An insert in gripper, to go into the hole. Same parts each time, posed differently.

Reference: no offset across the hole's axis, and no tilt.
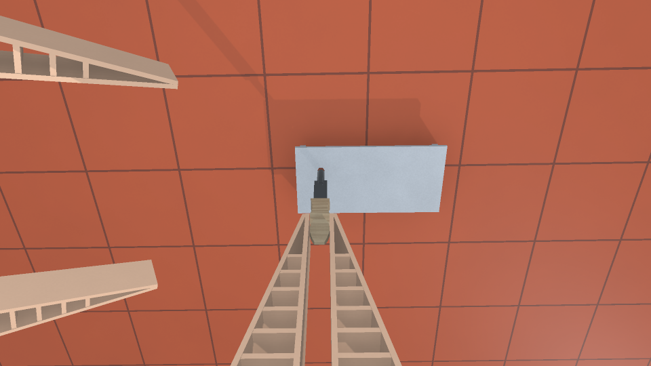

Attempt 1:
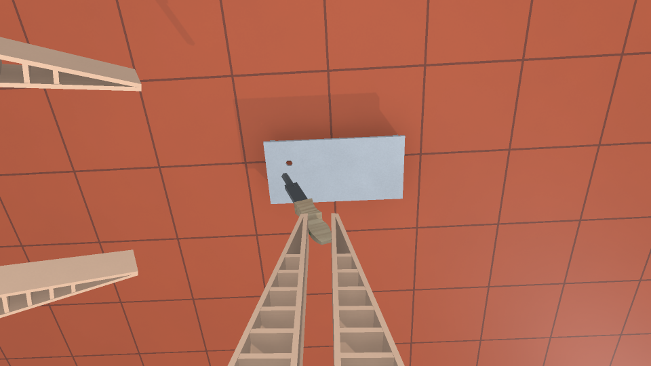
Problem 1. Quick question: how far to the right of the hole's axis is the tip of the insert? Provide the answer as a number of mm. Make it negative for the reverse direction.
-1

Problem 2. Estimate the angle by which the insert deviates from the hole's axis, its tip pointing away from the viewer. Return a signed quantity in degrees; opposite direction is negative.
5

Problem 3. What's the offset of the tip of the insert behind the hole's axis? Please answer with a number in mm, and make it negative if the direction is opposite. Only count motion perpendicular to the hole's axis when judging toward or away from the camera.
-3

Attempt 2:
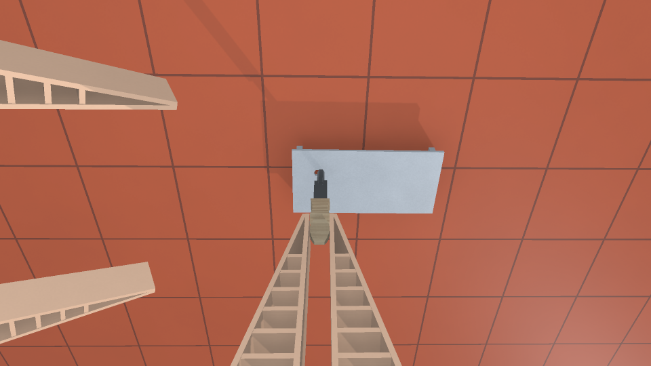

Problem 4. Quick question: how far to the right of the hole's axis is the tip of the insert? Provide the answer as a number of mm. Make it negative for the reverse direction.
2

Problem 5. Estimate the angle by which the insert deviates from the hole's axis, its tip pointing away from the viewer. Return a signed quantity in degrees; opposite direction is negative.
6

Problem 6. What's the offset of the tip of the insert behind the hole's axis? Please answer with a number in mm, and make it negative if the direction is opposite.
-1

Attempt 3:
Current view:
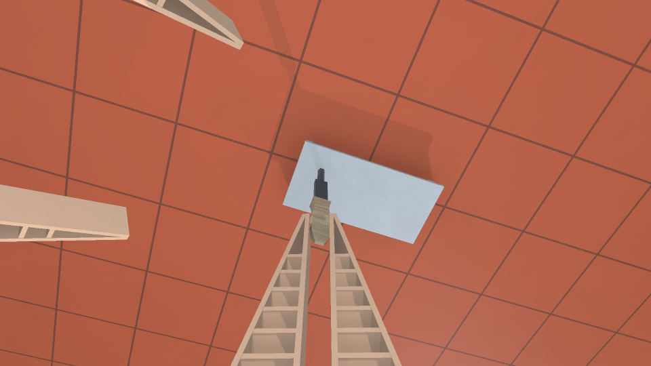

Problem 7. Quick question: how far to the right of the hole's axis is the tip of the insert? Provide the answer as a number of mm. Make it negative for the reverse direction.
0

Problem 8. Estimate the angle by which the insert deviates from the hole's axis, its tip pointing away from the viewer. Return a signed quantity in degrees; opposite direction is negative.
0

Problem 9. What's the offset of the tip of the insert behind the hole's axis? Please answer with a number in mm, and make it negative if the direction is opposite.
0

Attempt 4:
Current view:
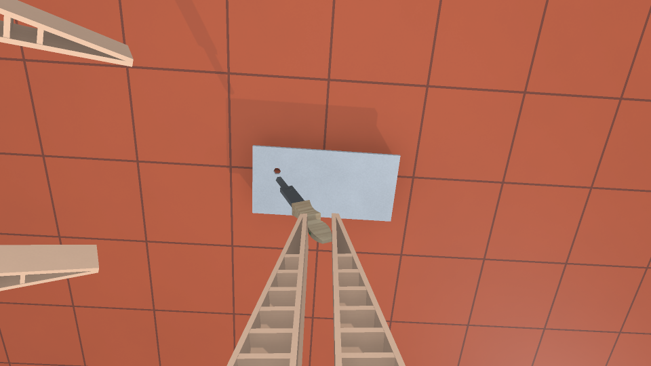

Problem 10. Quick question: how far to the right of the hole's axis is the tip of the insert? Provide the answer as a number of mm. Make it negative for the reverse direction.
2

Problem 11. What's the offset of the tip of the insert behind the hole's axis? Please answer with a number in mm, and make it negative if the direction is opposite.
0

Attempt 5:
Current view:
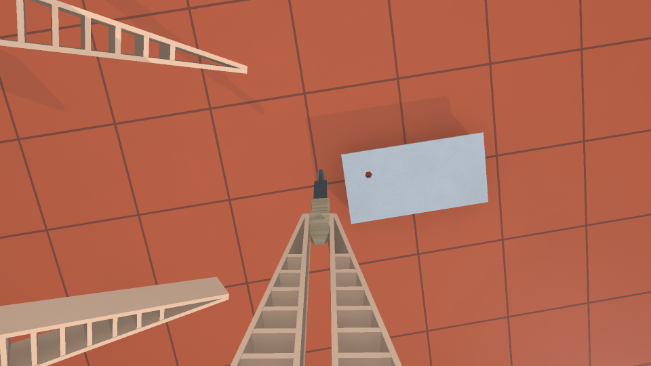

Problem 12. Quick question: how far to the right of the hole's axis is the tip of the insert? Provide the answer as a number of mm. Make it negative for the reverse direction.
-26

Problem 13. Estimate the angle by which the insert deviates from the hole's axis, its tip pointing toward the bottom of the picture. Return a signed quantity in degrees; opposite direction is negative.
-15

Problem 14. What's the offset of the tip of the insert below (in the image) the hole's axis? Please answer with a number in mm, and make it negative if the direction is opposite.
-3

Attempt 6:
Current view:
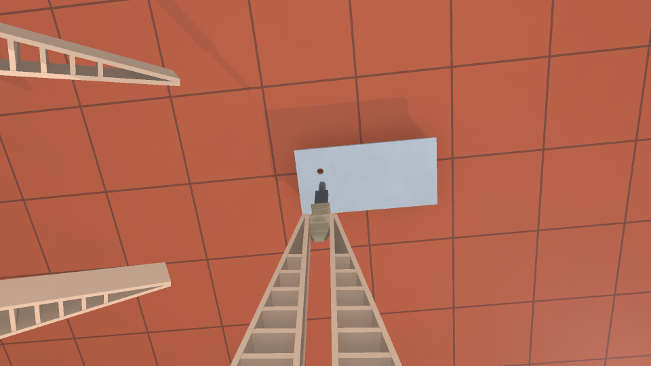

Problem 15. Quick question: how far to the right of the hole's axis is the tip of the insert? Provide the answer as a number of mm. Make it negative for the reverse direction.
2

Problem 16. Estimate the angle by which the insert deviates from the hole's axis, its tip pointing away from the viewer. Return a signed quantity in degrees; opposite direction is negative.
0

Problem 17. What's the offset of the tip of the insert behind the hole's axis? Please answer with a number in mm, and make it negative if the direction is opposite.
2

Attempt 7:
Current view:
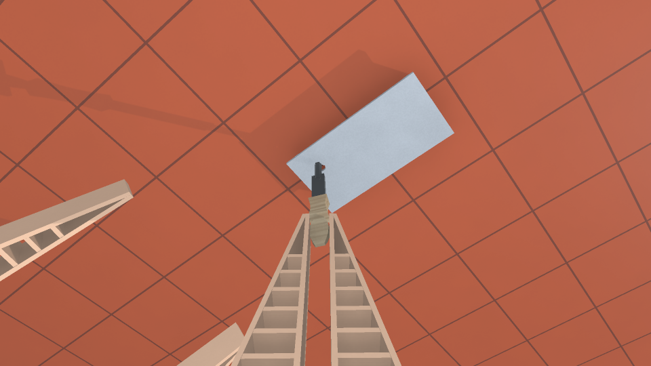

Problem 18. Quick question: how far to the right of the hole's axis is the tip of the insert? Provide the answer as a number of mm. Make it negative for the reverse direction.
-2

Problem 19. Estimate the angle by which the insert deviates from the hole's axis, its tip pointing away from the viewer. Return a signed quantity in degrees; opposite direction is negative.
-2

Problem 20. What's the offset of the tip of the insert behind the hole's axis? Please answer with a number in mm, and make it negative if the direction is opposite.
-3
